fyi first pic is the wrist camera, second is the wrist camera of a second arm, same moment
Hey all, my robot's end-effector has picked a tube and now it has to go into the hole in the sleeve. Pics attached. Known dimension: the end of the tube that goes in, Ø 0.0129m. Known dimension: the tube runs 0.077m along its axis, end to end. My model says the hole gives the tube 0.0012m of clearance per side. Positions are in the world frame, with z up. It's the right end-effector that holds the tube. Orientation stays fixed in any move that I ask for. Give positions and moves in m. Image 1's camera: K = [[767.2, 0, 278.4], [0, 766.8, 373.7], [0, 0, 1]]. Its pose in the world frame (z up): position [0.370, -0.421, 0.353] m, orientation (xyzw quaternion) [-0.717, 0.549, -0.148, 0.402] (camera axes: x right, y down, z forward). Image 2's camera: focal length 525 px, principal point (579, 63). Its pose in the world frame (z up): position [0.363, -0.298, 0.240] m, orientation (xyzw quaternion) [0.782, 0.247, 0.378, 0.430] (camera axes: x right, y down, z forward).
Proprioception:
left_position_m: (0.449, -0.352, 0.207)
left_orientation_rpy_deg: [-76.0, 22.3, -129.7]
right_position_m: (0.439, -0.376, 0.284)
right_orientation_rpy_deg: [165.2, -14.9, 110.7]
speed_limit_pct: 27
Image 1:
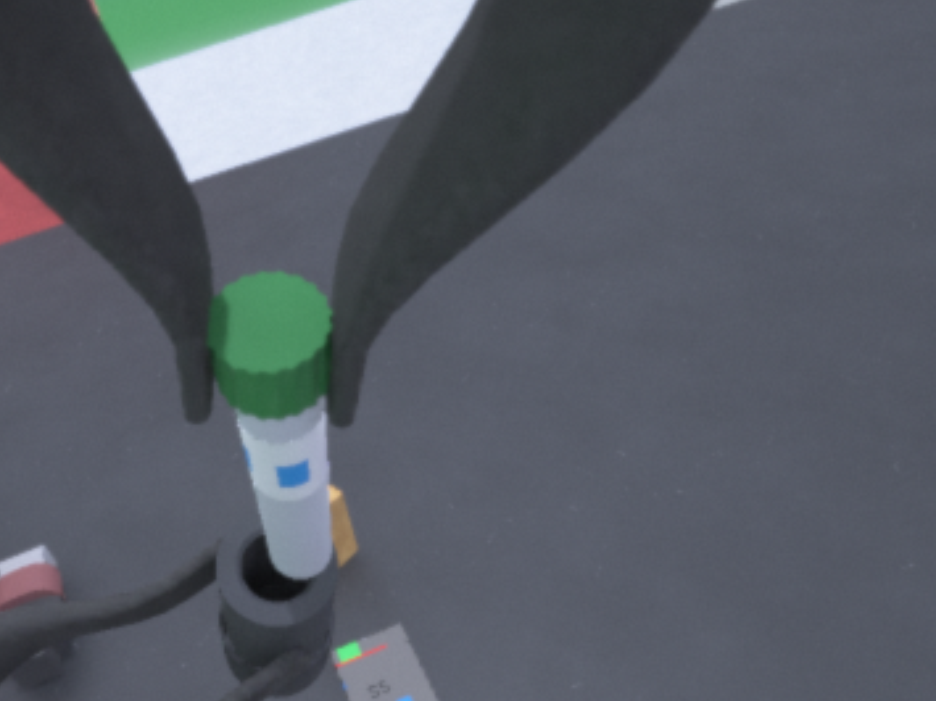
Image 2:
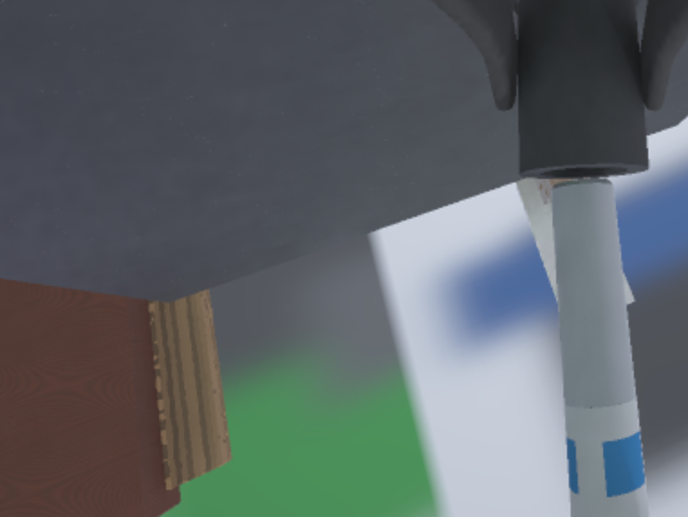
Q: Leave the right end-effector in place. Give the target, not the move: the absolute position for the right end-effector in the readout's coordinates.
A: (0.439, -0.376, 0.284)
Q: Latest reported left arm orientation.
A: [-76.0, 22.3, -129.7]
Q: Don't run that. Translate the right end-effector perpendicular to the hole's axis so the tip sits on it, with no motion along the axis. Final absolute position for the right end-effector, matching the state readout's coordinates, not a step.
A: (0.435, -0.372, 0.285)
